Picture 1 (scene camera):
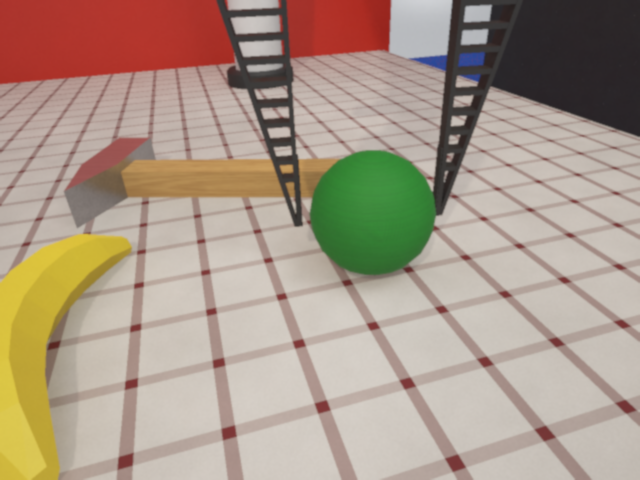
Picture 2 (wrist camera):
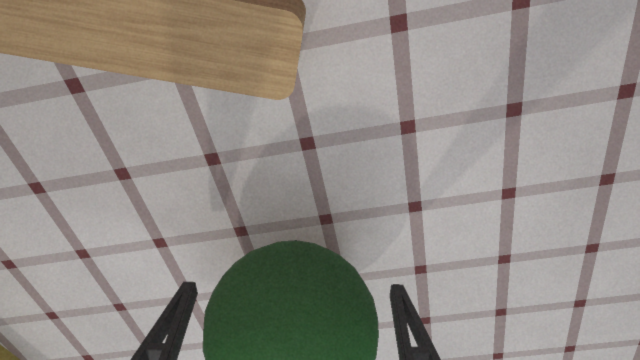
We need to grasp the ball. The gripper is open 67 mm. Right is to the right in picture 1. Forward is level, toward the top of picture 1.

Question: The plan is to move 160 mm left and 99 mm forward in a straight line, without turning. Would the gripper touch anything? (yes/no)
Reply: yes
